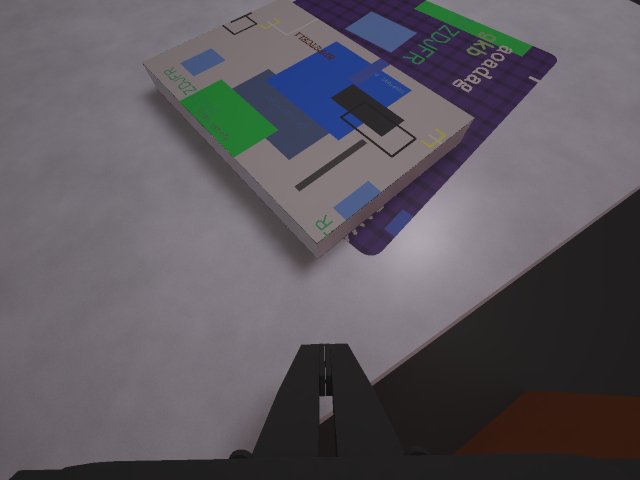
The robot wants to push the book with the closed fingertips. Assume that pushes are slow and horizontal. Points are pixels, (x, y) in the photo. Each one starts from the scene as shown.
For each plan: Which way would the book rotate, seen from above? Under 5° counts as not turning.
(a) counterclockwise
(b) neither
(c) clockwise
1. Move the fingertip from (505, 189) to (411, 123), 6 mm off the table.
a
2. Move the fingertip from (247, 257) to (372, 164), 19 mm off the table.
a
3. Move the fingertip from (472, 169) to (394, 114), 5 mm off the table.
a
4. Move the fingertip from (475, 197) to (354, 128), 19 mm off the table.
b
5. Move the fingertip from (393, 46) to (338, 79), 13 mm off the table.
b
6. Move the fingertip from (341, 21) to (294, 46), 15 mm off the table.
a
